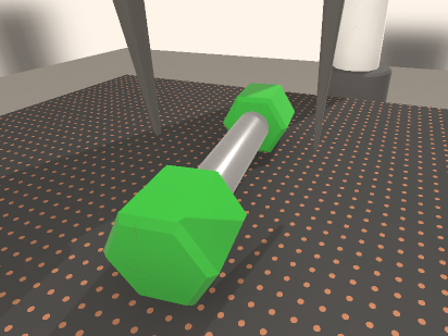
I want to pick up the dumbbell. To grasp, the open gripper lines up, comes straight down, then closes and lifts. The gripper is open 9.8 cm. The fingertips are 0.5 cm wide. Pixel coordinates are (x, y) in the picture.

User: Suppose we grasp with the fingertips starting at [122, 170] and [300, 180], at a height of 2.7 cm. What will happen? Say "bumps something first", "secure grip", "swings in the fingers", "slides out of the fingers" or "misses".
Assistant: slides out of the fingers
